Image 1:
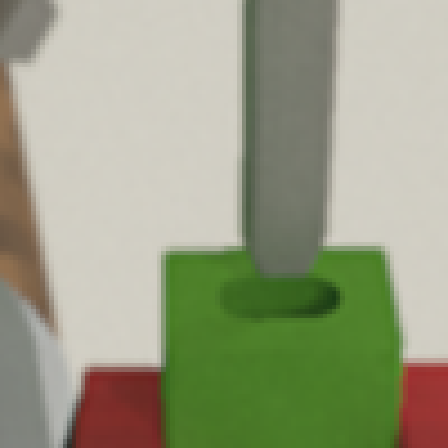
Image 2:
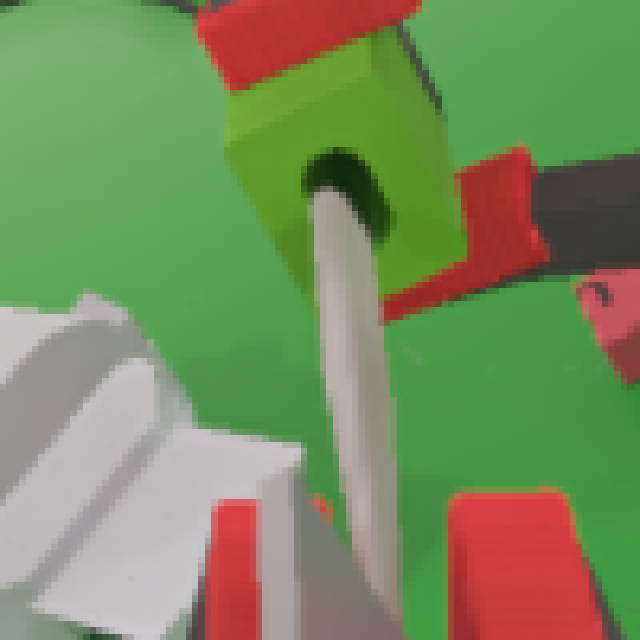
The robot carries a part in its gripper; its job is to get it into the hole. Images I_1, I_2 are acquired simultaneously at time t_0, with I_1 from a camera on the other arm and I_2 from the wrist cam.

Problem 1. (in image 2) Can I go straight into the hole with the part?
No. Roll the part 3.2° clockwise, as seen from its tail end. Then push it straight in.
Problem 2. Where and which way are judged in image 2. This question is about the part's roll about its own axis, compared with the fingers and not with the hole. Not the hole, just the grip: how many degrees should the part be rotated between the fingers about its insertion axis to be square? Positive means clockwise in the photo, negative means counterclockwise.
29.7°
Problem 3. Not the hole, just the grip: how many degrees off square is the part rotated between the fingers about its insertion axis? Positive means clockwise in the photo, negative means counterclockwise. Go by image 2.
-29.7°
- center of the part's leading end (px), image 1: (283, 269)
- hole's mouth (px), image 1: (278, 297)
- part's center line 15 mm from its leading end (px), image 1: (287, 131)
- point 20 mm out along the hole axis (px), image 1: (283, 111)
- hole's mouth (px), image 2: (347, 202)
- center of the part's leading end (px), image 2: (339, 211)
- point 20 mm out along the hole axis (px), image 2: (353, 279)
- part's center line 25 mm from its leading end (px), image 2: (350, 309)
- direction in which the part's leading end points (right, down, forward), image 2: [-0.03, -0.45, 0.89]
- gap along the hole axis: 2.6 mm
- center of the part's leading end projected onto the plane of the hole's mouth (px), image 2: (338, 202)
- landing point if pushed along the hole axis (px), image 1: (282, 292)
